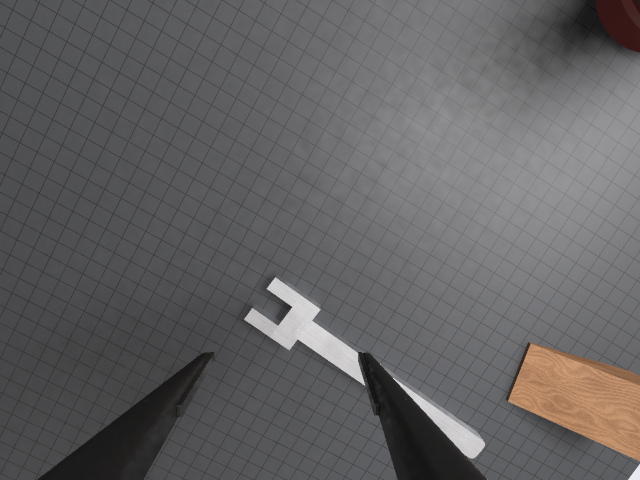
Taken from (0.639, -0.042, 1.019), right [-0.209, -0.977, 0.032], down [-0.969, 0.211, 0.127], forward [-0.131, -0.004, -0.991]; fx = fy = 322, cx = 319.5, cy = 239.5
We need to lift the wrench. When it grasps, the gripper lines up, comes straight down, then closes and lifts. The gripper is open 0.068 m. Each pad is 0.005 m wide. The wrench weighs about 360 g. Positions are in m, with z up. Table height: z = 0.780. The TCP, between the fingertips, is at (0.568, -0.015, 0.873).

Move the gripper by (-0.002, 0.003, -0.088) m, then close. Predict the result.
It swings in the fingers, since they grip too far from its center of mass.

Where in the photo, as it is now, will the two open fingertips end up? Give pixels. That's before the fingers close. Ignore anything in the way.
(246, 302) and (337, 303)

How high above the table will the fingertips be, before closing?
0.006 m

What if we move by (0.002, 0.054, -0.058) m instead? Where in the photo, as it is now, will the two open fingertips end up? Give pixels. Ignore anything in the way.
(158, 328) and (263, 328)

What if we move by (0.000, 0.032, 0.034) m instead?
(102, 418) and (287, 417)

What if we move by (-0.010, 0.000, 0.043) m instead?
(185, 443) and (381, 441)

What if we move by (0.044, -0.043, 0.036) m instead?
(274, 261) and (467, 262)

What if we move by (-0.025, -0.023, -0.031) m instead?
(279, 362) and (396, 362)

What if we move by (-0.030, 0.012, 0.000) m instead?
(206, 417) and (345, 416)

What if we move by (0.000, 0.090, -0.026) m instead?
(68, 368) and (193, 367)
